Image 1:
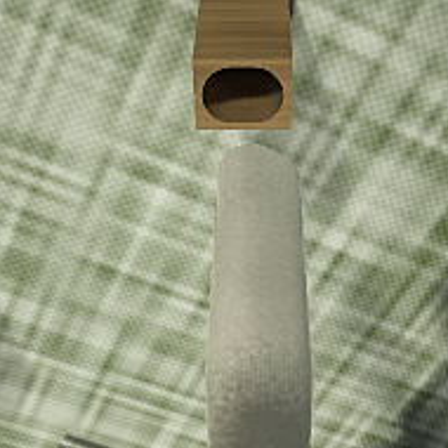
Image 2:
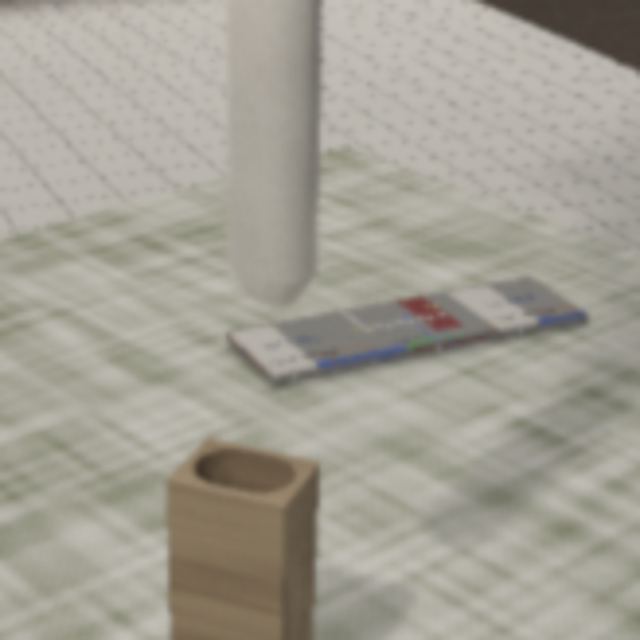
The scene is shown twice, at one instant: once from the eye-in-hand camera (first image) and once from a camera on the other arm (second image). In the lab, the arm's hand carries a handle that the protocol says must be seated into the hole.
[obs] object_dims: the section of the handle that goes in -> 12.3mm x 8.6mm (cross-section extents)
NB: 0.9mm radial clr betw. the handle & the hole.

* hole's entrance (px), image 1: (242, 95)
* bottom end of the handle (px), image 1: (259, 161)
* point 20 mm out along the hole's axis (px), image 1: (241, 156)
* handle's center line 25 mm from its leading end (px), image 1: (259, 261)
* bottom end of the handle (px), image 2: (272, 295)
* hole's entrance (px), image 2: (244, 470)
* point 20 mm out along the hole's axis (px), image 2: (244, 333)
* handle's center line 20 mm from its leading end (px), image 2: (273, 143)
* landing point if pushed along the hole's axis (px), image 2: (269, 468)
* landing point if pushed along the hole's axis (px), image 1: (259, 85)
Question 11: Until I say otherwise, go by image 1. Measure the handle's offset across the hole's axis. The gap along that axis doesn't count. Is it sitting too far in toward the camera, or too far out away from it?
Too far in toward the camera
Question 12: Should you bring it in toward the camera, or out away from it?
Out away from it
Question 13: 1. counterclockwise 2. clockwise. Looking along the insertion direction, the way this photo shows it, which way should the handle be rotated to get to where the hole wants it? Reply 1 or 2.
1
